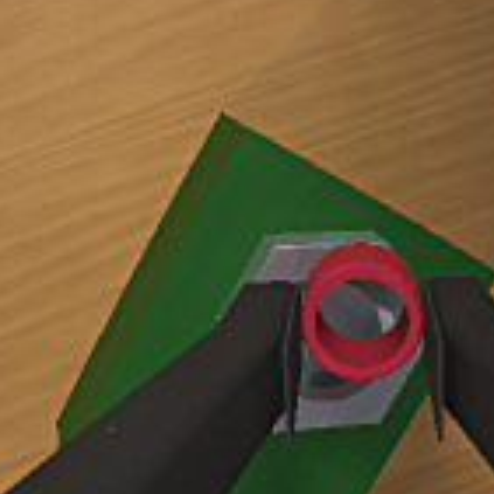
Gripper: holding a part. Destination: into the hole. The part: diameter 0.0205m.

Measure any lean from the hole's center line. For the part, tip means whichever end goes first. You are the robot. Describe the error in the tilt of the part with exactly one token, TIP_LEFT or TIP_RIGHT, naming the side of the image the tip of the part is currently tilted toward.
TIP_RIGHT

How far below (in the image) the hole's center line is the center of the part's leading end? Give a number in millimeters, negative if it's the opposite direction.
-8.6

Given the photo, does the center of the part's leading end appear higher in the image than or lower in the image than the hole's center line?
Higher

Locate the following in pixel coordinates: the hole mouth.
(330, 338)

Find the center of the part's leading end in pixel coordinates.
(361, 297)

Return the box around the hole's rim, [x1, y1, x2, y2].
[275, 284, 384, 392]

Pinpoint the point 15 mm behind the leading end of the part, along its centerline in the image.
(362, 323)

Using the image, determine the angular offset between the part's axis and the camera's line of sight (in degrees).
16.5°

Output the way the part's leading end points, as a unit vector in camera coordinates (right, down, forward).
[-0.02, -0.36, 0.93]

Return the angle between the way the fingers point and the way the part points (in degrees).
0.0°

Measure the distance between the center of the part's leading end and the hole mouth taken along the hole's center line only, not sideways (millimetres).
4.0 mm

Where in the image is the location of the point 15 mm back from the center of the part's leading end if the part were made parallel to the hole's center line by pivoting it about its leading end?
(386, 322)

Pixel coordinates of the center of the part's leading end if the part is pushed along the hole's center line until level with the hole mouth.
(355, 291)

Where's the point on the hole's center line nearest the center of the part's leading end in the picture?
(336, 345)
